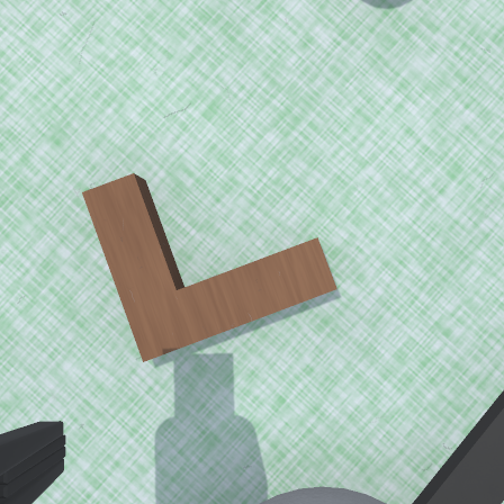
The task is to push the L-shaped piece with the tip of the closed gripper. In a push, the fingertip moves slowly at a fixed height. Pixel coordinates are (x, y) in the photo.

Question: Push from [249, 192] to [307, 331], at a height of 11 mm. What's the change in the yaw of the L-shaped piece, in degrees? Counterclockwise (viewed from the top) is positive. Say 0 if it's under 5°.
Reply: -36
